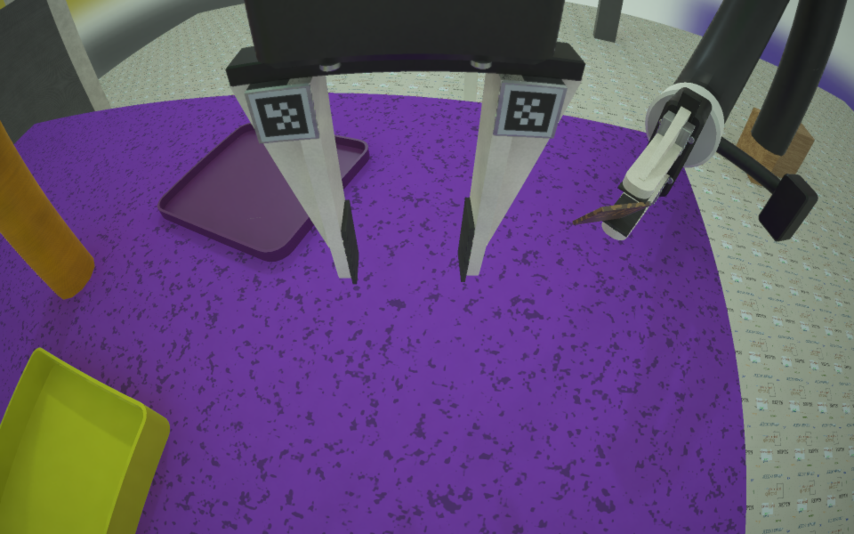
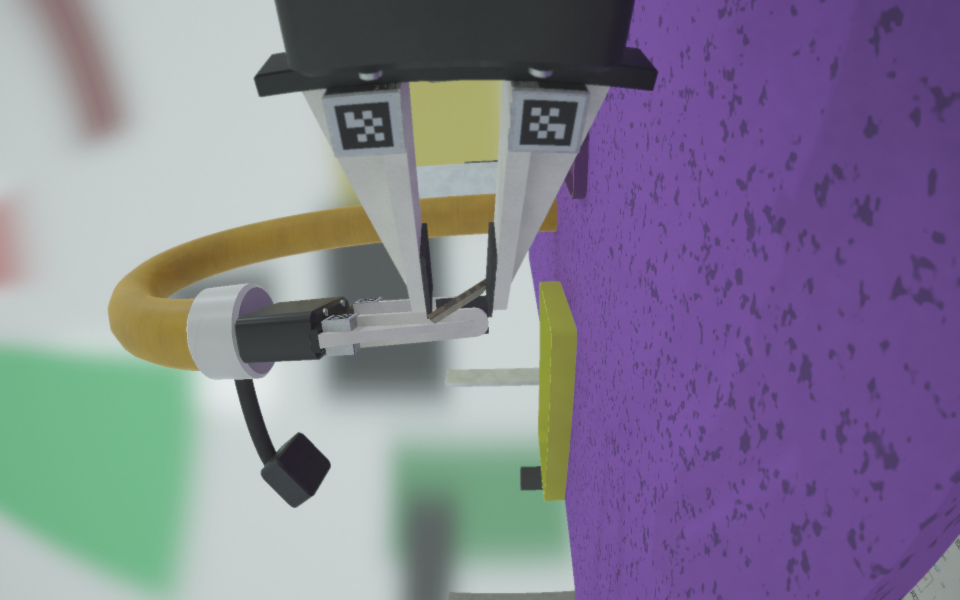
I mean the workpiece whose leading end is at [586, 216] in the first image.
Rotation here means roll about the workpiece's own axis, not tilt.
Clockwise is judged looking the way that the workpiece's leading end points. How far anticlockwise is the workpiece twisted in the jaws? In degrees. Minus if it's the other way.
+31
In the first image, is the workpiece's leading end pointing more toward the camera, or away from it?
Toward
